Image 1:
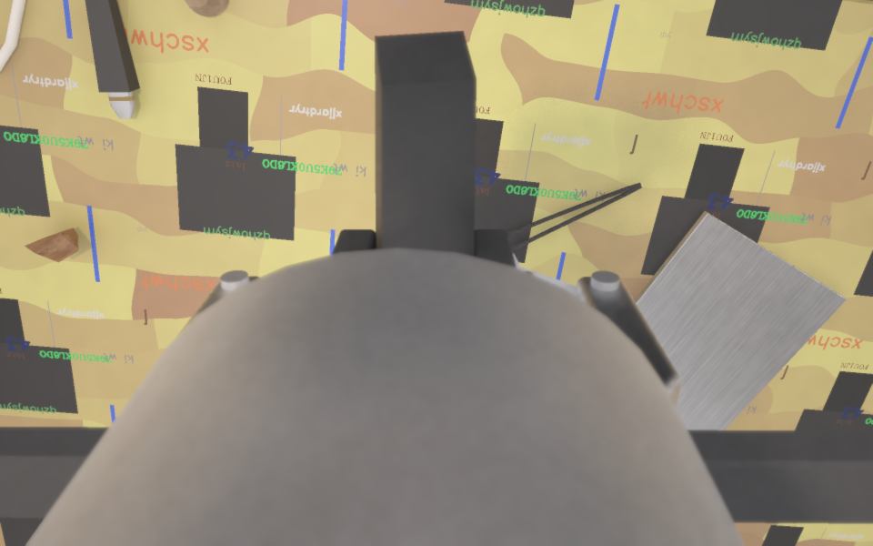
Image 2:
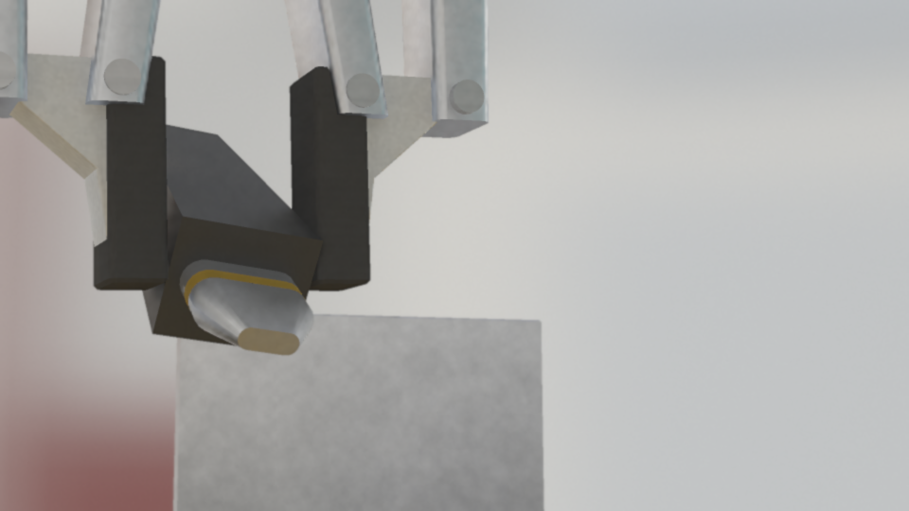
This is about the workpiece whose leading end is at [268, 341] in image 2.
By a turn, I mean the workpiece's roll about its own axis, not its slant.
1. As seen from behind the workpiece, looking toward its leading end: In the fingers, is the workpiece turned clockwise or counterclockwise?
Counterclockwise
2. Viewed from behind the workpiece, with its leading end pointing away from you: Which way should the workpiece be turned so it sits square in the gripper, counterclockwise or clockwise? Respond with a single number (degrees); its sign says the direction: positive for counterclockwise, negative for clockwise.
-8
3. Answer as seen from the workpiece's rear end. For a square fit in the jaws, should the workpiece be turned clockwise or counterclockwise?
Clockwise
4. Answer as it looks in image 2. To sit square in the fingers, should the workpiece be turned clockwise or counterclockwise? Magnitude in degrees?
Counterclockwise, 8 degrees
